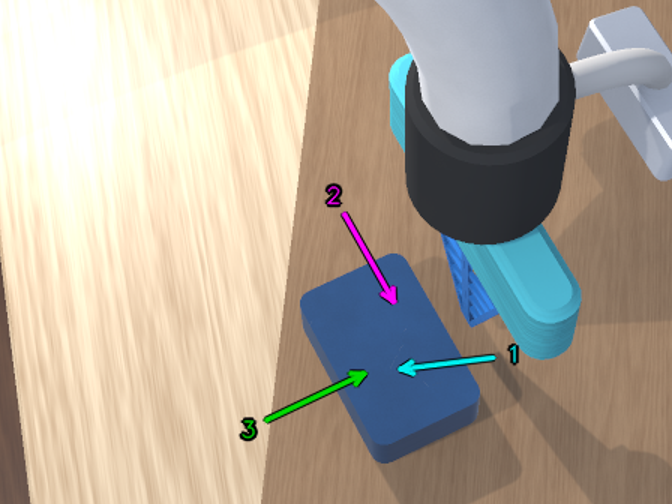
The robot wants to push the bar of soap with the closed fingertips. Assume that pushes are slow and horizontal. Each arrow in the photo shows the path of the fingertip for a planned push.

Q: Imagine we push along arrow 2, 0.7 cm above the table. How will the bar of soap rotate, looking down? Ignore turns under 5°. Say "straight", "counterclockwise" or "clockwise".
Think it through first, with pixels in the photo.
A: The push goes from (344, 214) to (393, 301).
In the photo, it goes mostly down.
The center of mass is at (389, 357). Projected to the push's height, it's at (389, 362).
The push's line passes right of the center of mass.
Pushing down, right of the center of mass, turns it clockwise.
Answer: clockwise
